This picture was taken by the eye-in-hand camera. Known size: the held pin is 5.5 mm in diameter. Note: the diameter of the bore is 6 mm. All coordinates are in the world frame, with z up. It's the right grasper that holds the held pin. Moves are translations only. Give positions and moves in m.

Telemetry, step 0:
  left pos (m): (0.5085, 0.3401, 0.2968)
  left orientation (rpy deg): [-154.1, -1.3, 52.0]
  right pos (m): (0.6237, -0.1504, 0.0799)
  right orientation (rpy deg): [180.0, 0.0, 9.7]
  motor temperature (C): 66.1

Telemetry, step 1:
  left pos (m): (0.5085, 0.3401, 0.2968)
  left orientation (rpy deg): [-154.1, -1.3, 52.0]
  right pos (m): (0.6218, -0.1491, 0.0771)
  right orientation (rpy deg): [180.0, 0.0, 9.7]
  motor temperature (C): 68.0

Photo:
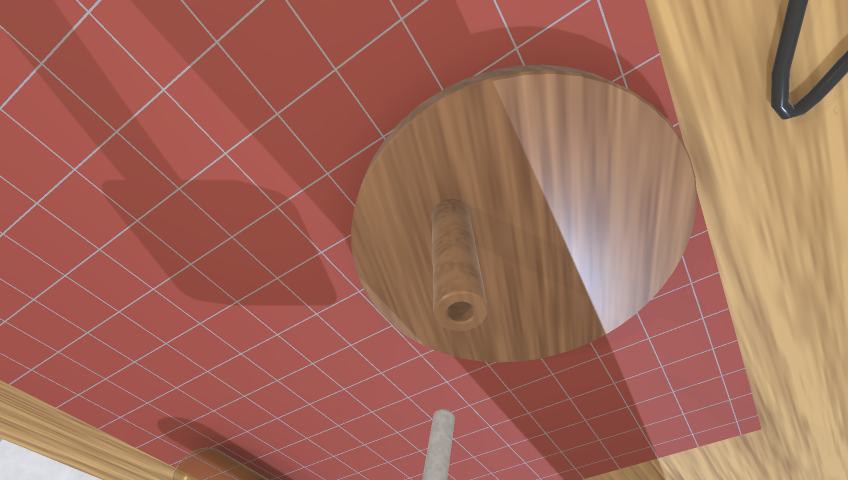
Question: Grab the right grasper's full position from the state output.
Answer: (0.6218, -0.1491, 0.0771)
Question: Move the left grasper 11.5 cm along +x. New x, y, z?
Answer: (0.6235, 0.3401, 0.2968)
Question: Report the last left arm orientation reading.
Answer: [-154.1, -1.3, 52.0]
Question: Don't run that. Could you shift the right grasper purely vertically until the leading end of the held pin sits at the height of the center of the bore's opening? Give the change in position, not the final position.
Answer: (0.0000, 0.0000, -0.0039)
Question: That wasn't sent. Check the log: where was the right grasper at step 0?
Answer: (0.6237, -0.1504, 0.0799)
